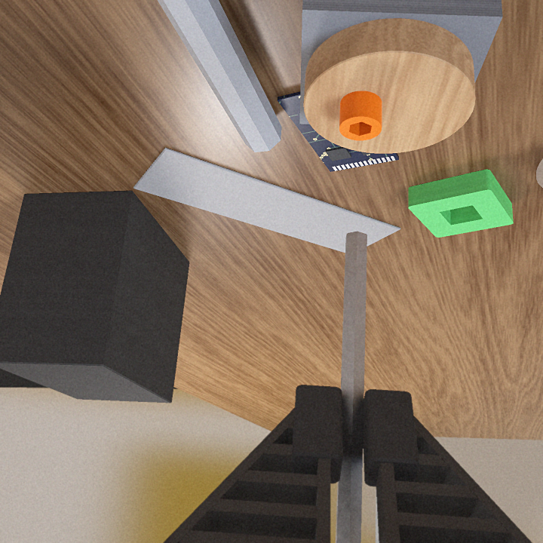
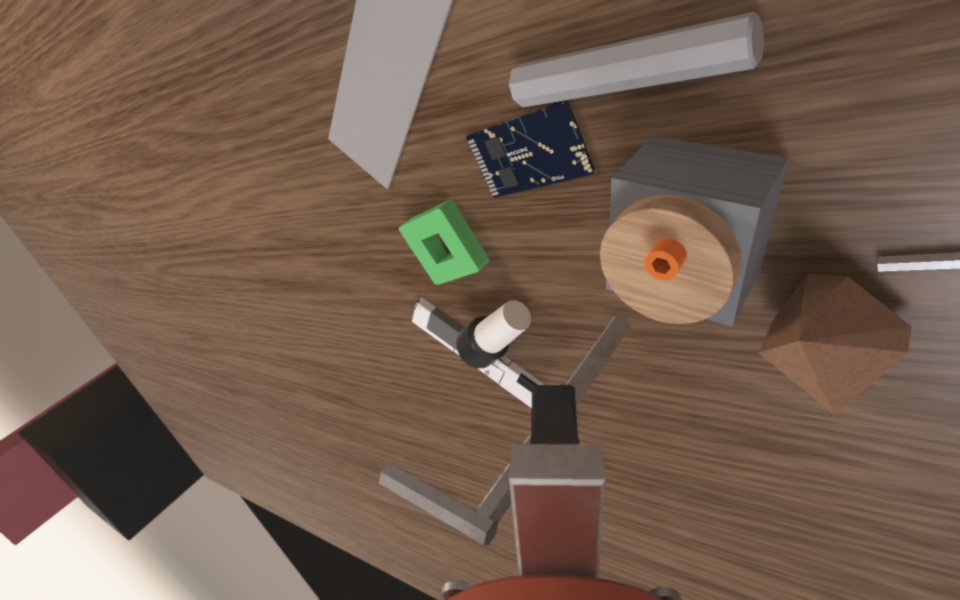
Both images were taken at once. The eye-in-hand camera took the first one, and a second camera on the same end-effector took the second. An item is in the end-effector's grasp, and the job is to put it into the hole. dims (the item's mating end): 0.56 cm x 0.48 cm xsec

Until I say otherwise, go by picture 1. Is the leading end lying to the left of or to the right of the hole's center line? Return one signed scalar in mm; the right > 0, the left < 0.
0
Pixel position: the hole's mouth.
(360, 128)
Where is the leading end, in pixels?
(356, 235)
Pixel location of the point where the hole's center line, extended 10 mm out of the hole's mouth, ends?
(359, 163)
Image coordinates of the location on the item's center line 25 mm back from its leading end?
(353, 336)
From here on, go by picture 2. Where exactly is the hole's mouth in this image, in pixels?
(661, 265)
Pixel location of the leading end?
(622, 321)
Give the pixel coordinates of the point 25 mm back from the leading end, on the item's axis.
(581, 380)
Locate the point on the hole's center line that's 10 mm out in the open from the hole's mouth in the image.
(648, 283)
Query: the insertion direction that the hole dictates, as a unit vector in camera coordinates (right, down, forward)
[0.55, -0.56, 0.62]
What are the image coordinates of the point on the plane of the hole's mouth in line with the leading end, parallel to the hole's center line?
(661, 265)
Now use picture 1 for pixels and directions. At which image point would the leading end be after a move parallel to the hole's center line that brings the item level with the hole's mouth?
(359, 128)
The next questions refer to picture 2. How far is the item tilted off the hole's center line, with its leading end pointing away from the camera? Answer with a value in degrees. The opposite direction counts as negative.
0
